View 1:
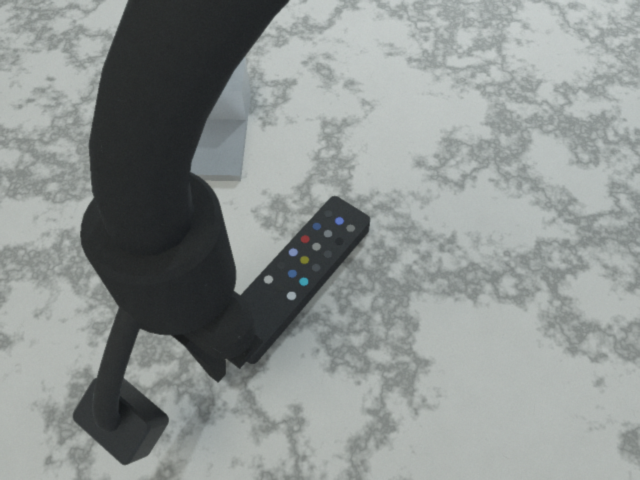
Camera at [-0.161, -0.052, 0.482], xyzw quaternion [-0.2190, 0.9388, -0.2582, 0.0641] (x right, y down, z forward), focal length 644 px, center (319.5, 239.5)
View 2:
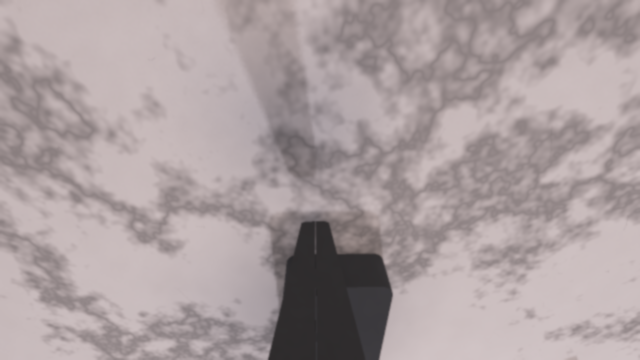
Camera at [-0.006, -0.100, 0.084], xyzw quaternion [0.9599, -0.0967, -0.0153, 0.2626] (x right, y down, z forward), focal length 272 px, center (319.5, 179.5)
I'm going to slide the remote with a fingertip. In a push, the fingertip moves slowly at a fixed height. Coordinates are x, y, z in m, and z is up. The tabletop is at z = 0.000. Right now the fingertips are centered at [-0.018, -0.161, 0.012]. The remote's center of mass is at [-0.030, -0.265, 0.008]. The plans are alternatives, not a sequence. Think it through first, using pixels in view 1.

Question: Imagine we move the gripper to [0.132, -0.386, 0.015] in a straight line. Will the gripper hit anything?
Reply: Path of the gripper's tip: [218, 376] to [204, 106]
Height above the table: 0.012 m to 0.015 m
After 0.028 m, a finger hits the remote at [223, 338].
Answer: Yes.

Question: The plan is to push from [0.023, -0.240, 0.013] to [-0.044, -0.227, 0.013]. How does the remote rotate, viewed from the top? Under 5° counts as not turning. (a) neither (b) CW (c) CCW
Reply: Center of mass: [295, 275]
Path: [224, 271] to [289, 317]
Looking along the push, its line passes 0.035 m right of the center of mass.
Pushing on the right turns it counterclockwise.
Answer: c

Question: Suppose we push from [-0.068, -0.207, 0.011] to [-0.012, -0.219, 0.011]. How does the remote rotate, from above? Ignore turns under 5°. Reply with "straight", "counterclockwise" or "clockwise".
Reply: Center of mass: [295, 275]
Path: [305, 351] to [249, 310]
Looking along the push, its line passes 0.049 m left of the center of mass.
Pushing on the left turns it clockwise.
Answer: clockwise

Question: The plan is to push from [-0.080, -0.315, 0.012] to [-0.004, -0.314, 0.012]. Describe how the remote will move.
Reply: Center of mass: [295, 275]
Path: [375, 248] to [295, 216]
Looking along the push, its line passes 0.050 m right of the center of mass.
Pushing on the right turns it counterclockwise.
Answer: It slides, and turns counterclockwise by about 35° (seen from above).

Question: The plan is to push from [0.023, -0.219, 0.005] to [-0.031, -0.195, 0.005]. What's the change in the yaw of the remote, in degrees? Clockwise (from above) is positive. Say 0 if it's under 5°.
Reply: Center of mass: [295, 275]
Path: [212, 295] to [256, 348]
Looking along the push, its line passes 0.063 m right of the center of mass.
Pushing on the right turns it counterclockwise.
Answer: -23
